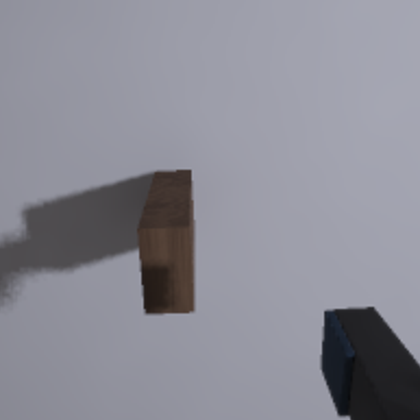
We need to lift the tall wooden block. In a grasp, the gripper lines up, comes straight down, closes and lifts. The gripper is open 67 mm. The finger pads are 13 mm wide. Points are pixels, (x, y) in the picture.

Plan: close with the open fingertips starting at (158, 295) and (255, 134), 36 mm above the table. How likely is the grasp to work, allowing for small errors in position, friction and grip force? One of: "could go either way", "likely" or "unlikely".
could go either way
